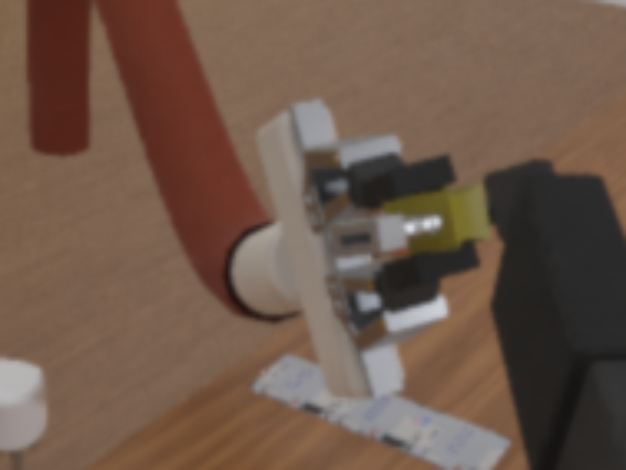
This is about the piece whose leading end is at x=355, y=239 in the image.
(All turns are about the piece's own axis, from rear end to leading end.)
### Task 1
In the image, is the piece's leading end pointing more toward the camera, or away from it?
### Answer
toward

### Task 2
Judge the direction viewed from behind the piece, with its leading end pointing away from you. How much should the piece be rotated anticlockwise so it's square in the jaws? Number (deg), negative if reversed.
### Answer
-7.5
